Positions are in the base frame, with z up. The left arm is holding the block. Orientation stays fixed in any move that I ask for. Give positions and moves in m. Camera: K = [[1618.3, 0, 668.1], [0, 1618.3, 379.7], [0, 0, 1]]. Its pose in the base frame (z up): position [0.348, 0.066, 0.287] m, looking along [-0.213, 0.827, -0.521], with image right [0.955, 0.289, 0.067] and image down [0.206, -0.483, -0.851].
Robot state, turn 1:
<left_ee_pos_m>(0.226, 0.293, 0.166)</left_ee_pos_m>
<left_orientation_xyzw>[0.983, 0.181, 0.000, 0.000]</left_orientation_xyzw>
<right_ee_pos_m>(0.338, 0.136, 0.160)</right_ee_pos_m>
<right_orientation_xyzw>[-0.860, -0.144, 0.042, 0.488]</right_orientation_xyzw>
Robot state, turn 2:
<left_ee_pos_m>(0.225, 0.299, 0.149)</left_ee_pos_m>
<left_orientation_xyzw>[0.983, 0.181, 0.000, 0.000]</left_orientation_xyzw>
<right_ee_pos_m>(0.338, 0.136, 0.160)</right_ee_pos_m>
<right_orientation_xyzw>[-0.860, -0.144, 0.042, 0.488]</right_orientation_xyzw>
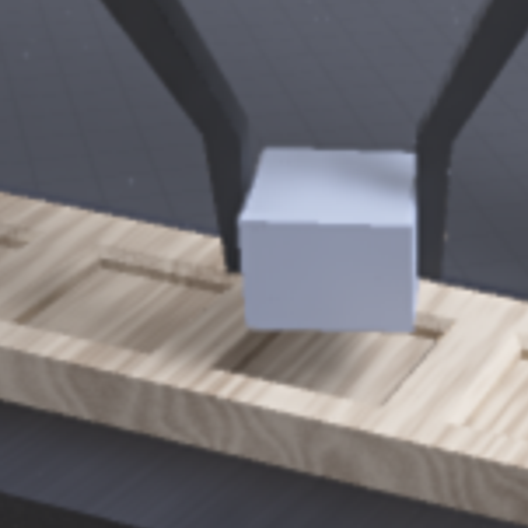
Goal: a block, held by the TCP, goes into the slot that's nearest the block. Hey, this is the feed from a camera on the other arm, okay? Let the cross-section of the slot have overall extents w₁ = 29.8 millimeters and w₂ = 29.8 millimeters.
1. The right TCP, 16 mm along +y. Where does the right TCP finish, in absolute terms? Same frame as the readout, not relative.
(0.338, 0.152, 0.160)
